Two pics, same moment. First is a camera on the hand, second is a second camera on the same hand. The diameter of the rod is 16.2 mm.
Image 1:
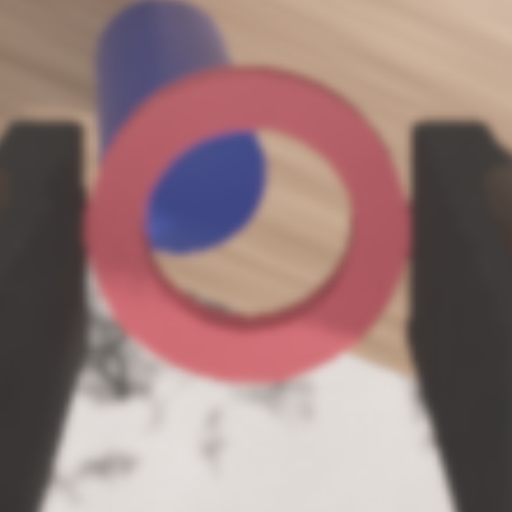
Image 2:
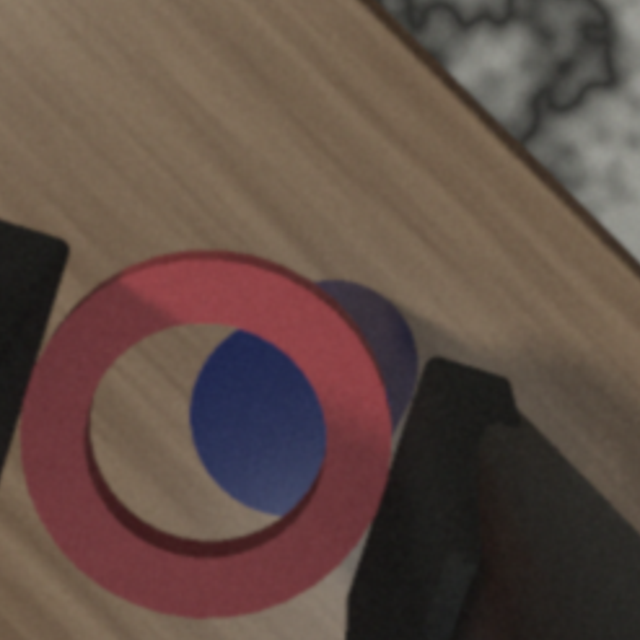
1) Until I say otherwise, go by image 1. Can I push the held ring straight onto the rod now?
Not yet. Tilt the held ring's tail end 6° right and 7° farther from the camera, pivoting on its leading end. Shift the held ring 4.8 mm left. Then push it straight on.
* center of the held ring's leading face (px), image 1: (248, 216)
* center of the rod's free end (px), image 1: (183, 177)
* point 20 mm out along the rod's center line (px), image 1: (203, 277)
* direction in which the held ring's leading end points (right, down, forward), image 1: [0.00, -0.16, 0.99]
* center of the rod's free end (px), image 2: (289, 416)
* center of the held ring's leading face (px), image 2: (209, 426)
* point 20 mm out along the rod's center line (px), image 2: (256, 455)
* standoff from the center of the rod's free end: 10.8 mm
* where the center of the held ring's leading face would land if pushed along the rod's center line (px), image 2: (230, 406)
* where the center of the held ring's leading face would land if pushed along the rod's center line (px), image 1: (233, 167)
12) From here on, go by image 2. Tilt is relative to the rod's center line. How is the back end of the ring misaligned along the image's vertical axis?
Tilted down
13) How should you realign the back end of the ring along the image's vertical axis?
Tilt it up
